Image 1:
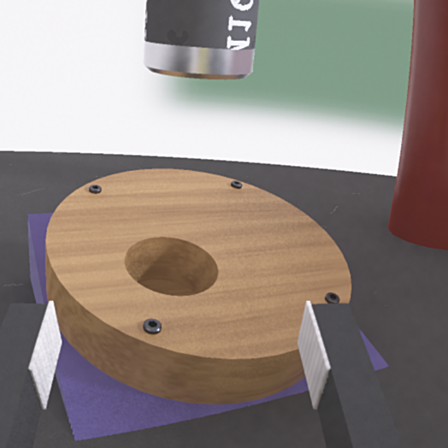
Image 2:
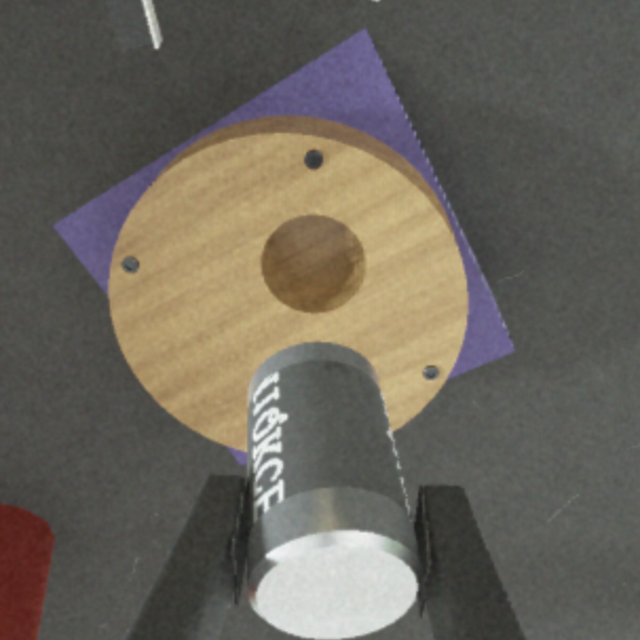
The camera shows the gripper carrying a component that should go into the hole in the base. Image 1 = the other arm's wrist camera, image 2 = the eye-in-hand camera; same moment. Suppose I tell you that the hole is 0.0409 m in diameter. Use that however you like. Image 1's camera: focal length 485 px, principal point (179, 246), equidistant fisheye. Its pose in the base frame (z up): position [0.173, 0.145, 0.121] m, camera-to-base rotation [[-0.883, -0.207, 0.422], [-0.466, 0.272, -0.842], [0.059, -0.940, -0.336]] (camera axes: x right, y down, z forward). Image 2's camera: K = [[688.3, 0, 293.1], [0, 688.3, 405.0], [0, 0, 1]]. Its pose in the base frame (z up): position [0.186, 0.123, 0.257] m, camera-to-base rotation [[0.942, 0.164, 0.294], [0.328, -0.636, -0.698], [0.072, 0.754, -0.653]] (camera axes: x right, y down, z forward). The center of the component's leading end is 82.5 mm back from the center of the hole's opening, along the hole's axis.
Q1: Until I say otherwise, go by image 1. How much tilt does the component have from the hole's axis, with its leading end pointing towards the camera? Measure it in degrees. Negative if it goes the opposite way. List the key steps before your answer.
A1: If it were straight, the component would be seen about 76° from end-on
It's seen about 82° from end-on
Its back end leans 82 - 76 = 6° farther from the camera, so its leading end points closer to the camera
=> +6

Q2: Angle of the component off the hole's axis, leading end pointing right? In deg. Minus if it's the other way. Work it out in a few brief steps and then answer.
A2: Leading end at (197, 71)
20 mm back along its center line: (201, 16)
If it were straight, that would be at (207, 17)
The difference has a component of 6.5 px left
At about 2.92 px/mm, that's 6.5 / 2.92 = 2.2 mm
Its back end leans asin(2.2 / 20) = 6° that way, so its leading end points right
=> +6

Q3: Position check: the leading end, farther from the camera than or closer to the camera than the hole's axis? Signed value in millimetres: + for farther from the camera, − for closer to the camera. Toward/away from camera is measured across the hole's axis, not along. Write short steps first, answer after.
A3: Image 1: leading end at (197, 71), hole at (171, 264)
Image 2: leading end at (314, 391), hole at (313, 266)
Let g be the gap along the axis, d the offset away from image 1's camera, and s the offset to the right in image 1
s ≈ -4.0 mm
In image 1 it looks 68.1 mm out along the axis: 0.8 g + 0.6 d + 0.01 s = 68.1
In image 2 it looks 35.5 mm out along the axis: 0.4 g + 0.9 d + 0.17 s = 35.5
Solving: g = 82.5 mm, d = 3.5 mm
=> +3.5
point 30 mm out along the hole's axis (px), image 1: (183, 204)
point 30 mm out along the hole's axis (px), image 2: (309, 300)
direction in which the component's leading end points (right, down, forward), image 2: [-0.05, -0.65, 0.76]
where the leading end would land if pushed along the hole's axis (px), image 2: (324, 273)
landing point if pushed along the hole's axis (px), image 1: (163, 257)
